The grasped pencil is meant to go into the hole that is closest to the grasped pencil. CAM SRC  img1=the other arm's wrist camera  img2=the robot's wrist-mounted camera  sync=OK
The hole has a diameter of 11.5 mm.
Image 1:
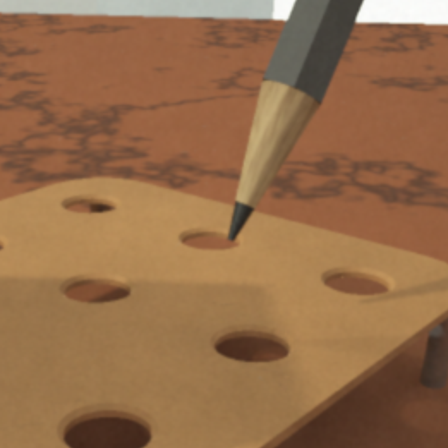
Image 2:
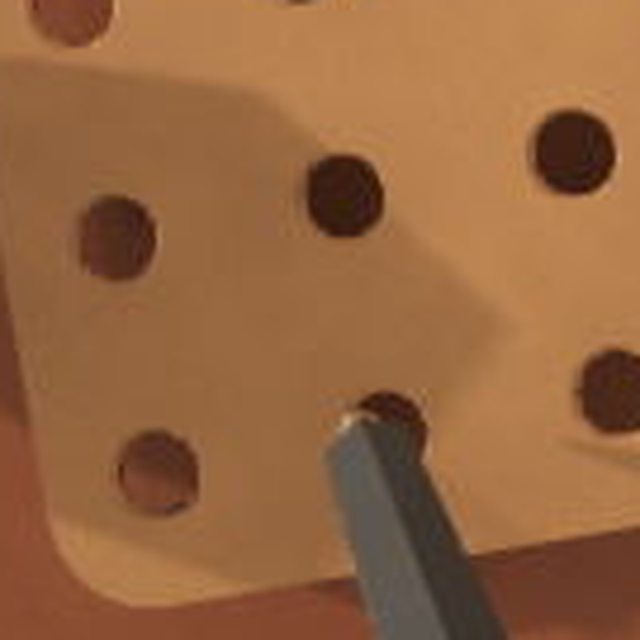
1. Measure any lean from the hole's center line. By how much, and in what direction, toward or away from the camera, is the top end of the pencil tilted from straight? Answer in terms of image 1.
23° away from the camera
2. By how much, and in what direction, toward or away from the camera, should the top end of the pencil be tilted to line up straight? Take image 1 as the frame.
23° toward the camera
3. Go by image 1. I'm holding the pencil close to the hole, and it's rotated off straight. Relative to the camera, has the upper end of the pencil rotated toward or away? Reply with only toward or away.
away
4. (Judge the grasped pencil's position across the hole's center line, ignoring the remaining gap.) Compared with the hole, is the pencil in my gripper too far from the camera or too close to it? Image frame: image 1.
It's too far from the camera.
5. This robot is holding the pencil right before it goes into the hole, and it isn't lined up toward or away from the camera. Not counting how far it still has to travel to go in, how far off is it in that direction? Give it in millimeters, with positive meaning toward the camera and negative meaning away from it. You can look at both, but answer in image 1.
-6.4 mm
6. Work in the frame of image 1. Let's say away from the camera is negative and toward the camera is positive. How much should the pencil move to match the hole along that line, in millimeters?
+6.4 mm
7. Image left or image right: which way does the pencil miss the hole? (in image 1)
Image left
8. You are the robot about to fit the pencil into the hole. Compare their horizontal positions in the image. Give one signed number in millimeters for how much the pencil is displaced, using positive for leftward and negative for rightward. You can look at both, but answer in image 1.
+4.3 mm
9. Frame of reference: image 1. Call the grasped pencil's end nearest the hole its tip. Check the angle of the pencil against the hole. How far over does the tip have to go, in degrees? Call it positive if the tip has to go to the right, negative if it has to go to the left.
+20°
